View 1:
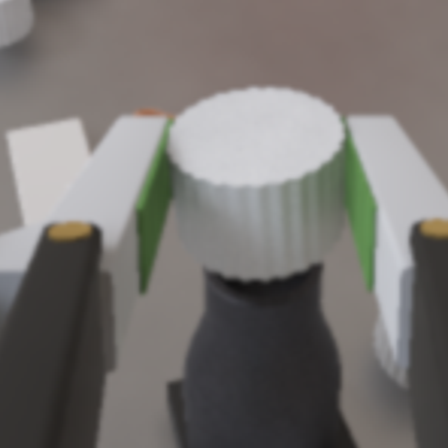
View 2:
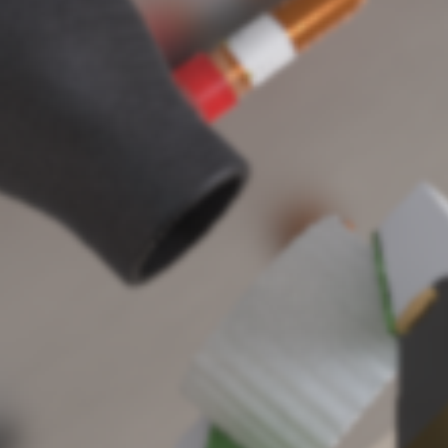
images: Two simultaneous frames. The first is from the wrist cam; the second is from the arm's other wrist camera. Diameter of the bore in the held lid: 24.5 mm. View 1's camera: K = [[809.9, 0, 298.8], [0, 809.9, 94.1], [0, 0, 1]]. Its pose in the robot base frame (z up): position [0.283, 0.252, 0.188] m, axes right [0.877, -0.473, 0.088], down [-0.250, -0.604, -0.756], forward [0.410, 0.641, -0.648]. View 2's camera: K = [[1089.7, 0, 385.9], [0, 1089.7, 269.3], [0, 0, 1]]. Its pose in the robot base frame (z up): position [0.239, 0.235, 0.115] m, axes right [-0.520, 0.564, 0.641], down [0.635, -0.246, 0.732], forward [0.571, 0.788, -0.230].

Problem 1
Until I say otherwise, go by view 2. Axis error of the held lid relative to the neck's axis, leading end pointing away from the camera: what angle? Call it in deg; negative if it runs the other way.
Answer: 1.1

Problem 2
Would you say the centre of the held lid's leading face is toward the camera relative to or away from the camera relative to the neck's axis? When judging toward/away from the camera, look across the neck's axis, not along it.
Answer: Toward
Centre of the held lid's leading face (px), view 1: [262, 221]
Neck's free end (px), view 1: [263, 262]
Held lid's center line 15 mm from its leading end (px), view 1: [256, 152]
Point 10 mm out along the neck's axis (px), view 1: [263, 221]
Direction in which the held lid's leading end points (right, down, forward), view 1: [0.04, 0.86, 0.51]
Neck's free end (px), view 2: [191, 227]
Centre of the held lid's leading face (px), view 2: [258, 303]
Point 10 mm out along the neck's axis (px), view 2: [244, 279]
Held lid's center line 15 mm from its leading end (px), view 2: [346, 379]
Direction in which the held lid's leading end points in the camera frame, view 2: [-0.76, -0.64, 0.07]
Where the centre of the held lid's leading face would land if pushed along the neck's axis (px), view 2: [180, 227]
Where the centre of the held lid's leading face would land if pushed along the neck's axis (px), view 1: [262, 280]

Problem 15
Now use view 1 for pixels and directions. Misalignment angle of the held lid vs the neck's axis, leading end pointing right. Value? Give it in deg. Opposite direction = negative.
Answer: 3.8

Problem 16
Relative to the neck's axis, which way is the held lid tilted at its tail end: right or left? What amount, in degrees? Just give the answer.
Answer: Left, 3.8°

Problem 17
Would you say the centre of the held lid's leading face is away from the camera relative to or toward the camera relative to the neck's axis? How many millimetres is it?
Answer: Toward, 5 mm
